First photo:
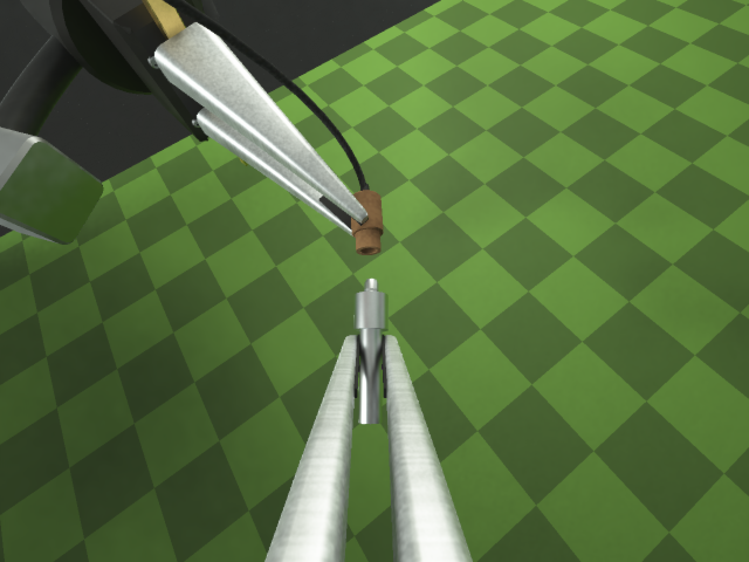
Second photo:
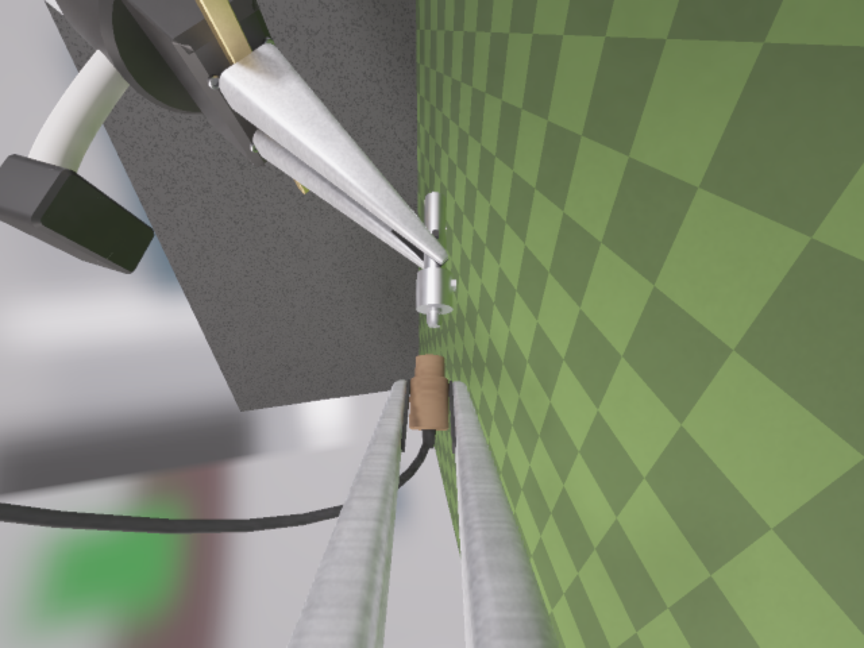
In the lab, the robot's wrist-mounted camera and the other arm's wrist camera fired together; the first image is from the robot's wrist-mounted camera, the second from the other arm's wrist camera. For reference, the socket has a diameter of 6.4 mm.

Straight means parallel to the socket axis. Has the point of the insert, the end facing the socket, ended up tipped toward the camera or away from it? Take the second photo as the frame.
Away from it

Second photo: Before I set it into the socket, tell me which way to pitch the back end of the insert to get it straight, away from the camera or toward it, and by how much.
Away from the camera by 4°

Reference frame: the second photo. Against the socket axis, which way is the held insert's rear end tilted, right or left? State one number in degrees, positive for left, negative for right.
1

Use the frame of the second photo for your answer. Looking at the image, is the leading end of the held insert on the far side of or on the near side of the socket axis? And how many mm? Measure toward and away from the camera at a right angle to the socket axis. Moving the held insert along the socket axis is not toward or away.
0 mm

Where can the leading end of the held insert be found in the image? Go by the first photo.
[371, 280]

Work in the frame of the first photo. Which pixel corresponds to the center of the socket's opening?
[368, 251]

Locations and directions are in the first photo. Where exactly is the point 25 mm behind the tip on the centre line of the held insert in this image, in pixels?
[370, 343]

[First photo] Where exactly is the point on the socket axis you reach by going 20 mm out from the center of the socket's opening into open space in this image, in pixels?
[371, 299]

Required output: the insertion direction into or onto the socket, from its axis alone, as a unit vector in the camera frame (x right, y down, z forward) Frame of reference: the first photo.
[-0.06, -0.96, 0.27]

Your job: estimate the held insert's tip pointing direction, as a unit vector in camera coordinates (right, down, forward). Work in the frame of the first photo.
[0.01, -0.96, 0.28]

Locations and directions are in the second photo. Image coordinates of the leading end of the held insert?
[434, 326]

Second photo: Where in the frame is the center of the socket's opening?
[430, 358]

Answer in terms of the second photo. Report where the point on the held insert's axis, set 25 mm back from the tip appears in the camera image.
[434, 262]

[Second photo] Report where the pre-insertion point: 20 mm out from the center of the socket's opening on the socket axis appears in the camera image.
[431, 304]

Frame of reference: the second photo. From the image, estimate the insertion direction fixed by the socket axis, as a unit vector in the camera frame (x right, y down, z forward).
[-0.02, 0.95, -0.33]

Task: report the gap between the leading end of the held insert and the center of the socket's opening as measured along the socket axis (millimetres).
12

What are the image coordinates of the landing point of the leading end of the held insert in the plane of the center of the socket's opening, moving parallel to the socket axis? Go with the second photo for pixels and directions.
[433, 358]

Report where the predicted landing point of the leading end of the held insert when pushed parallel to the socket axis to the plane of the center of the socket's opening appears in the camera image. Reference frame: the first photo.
[369, 252]

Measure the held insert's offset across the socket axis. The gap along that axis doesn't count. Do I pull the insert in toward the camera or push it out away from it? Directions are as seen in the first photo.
Pull it in toward the camera, 1 mm.
